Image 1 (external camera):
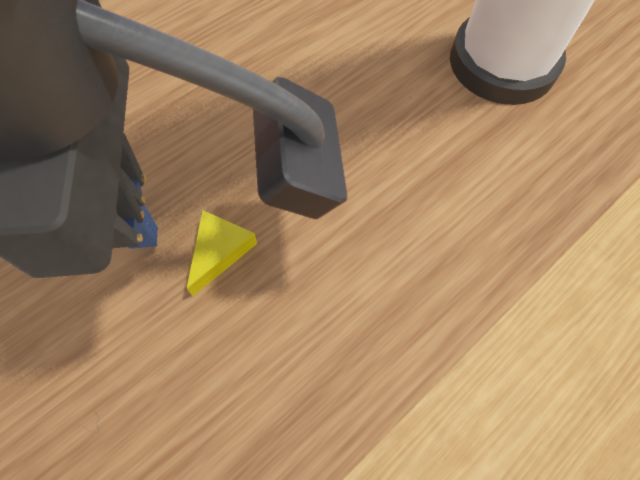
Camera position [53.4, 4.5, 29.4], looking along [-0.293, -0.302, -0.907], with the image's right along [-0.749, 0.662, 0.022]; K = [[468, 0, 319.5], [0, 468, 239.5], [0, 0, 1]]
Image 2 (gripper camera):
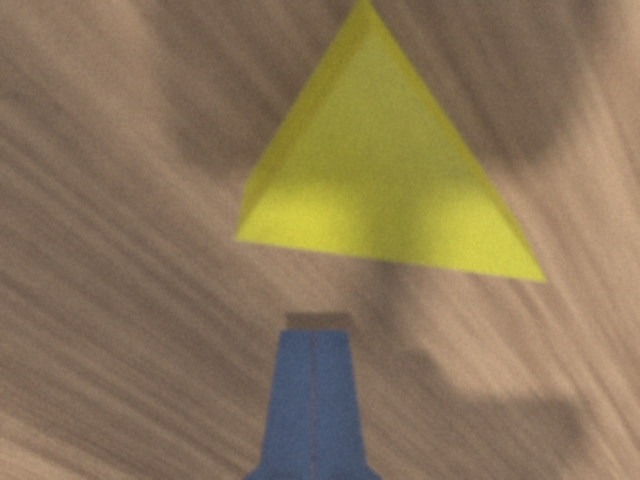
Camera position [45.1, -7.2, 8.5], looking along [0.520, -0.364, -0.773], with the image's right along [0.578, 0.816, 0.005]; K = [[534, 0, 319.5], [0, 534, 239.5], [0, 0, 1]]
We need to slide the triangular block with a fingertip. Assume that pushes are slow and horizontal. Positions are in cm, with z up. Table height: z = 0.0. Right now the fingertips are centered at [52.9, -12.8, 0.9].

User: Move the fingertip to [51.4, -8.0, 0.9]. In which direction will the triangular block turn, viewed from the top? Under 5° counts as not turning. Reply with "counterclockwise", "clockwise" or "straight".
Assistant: counterclockwise
